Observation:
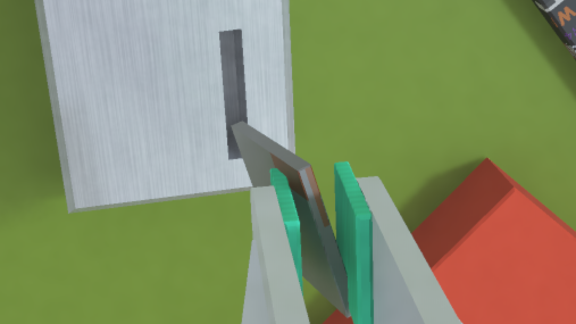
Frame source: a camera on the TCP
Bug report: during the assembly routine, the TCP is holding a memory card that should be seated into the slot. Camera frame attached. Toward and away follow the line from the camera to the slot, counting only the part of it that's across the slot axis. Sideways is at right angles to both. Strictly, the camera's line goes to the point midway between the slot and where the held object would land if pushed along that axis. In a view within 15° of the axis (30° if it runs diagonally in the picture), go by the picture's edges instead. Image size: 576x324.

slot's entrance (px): (234, 96)
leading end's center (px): (259, 187)
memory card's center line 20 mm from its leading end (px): (300, 220)
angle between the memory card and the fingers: 15 degrees
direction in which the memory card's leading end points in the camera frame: [-0.21, -0.31, 0.93]
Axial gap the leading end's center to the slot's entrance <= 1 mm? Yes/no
no
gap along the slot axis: 31.4 mm
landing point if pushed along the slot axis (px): (233, 121)
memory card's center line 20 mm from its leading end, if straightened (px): (280, 241)
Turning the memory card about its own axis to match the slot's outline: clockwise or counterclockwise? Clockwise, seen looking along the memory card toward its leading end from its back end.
clockwise
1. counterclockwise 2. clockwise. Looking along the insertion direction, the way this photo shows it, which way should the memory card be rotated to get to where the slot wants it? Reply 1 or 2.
2
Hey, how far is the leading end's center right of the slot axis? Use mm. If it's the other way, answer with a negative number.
-2.1
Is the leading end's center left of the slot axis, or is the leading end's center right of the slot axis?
left
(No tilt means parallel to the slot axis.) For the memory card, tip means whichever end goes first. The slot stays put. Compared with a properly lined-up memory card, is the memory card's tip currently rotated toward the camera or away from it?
The tip is rotated 6° away from the camera.
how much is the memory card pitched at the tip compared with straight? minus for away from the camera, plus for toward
-6°
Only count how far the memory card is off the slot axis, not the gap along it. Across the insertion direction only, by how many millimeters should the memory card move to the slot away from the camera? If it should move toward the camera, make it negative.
-4.6 mm
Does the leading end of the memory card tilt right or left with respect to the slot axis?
left
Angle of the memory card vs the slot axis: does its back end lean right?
yes
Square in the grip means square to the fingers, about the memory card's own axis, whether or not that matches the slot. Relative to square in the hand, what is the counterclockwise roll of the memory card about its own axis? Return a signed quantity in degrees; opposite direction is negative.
15
